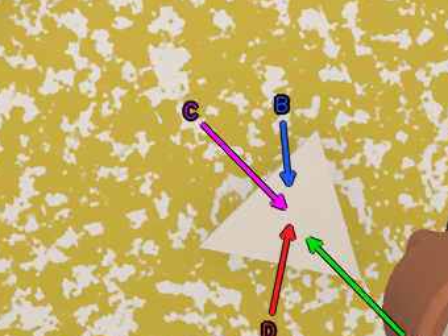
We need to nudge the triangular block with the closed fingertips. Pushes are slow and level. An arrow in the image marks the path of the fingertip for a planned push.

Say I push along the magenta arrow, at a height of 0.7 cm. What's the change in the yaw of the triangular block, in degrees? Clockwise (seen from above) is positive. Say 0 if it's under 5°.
0
